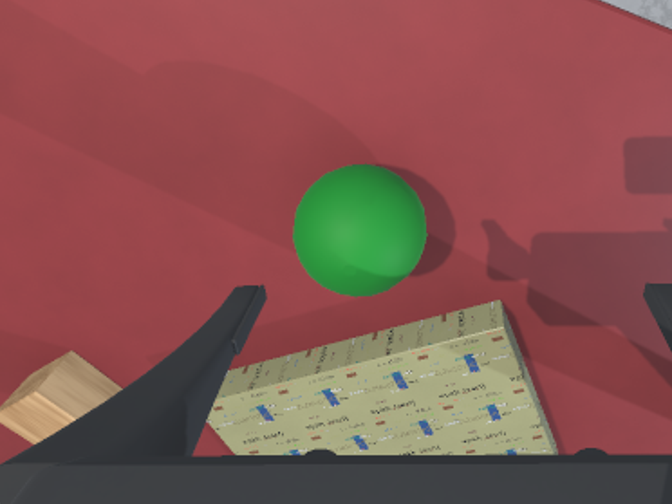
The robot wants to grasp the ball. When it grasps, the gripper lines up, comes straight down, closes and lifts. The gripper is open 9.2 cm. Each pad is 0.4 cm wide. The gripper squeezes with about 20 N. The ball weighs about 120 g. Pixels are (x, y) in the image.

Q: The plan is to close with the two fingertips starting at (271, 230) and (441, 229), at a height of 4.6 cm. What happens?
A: It's held firmly, and lifts cleanly.
